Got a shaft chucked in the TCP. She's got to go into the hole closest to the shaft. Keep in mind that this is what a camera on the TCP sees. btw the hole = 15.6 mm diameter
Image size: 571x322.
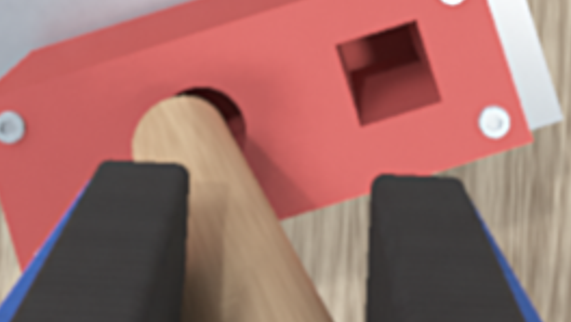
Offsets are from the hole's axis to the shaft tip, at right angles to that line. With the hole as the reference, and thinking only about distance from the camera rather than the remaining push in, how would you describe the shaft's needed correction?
Further from the camera
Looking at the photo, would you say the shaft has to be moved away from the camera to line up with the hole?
Yes
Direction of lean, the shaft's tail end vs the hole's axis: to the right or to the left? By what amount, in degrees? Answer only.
Right, 14°
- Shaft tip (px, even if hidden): [179, 141]
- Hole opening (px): [201, 131]
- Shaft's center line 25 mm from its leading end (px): [203, 203]
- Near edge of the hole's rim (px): [215, 88]
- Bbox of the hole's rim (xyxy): [156, 86, 246, 177]
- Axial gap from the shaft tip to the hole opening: 11 mm
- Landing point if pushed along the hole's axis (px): [186, 120]
